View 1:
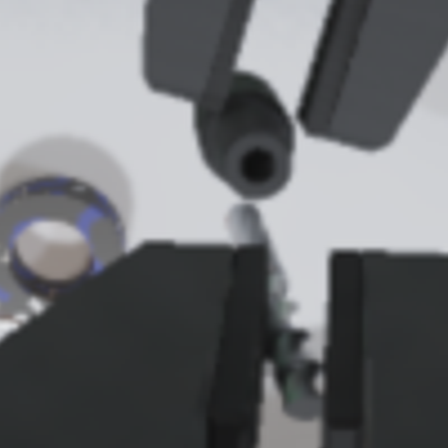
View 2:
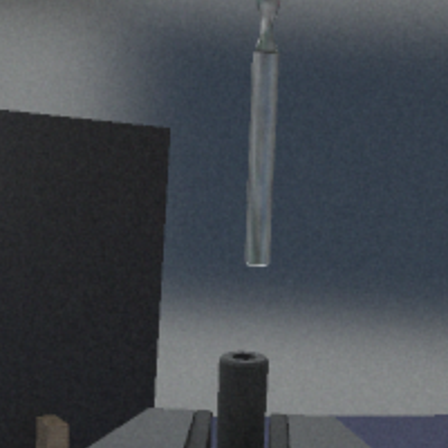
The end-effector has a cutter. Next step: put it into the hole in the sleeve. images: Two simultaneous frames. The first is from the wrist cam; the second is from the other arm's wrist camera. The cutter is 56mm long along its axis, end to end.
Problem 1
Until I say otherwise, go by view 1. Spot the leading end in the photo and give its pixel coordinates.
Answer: [243, 219]
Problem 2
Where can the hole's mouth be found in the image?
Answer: [257, 166]
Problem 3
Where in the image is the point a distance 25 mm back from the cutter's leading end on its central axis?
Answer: [267, 286]
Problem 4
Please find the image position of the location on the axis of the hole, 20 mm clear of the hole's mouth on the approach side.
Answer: [274, 207]
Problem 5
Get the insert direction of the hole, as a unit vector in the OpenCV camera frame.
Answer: [0.00, -0.25, 0.97]
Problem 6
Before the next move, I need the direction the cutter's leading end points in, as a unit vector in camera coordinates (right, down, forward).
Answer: [-0.01, -0.25, 0.97]
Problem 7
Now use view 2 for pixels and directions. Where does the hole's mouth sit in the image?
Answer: [244, 356]
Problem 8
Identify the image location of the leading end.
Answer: [257, 264]
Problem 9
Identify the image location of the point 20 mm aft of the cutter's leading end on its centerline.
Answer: [264, 96]
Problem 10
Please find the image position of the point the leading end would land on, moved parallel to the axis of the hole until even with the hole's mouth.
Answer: [252, 350]
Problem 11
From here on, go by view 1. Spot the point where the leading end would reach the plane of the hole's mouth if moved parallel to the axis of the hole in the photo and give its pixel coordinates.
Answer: [236, 195]
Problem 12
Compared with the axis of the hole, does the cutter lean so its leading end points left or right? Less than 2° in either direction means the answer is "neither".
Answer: neither
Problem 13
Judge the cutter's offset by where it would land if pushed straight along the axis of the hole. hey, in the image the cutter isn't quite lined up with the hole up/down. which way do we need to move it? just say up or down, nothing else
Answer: up
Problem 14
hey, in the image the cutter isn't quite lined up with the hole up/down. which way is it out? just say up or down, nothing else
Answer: down
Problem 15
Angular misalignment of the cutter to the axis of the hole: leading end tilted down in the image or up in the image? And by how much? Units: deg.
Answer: 0°
